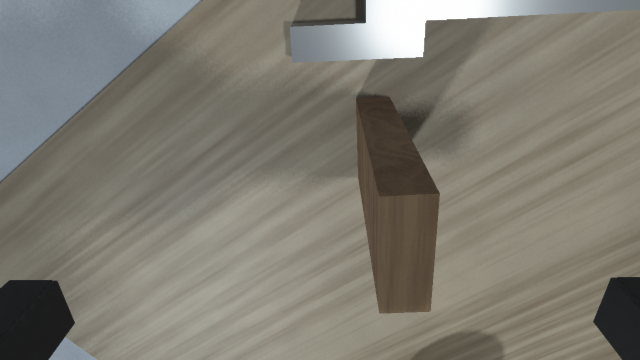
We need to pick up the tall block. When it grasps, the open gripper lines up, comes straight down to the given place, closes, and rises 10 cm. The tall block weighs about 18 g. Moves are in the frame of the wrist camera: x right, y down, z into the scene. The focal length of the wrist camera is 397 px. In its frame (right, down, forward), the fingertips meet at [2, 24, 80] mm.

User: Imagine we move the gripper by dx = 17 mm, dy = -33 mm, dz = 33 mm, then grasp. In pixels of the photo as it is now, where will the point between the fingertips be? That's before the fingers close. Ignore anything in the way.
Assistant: [387, 150]

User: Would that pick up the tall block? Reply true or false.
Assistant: true
